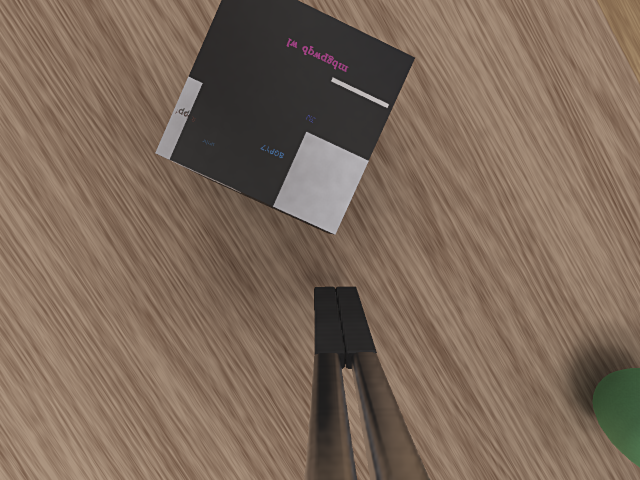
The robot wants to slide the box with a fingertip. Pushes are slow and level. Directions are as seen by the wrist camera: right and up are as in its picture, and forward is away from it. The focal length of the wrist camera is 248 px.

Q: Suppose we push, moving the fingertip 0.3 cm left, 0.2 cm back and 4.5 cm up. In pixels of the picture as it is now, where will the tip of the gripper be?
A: (328, 198)

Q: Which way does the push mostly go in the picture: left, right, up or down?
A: up

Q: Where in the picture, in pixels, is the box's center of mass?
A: (291, 130)

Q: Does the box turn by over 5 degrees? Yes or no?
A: Yes
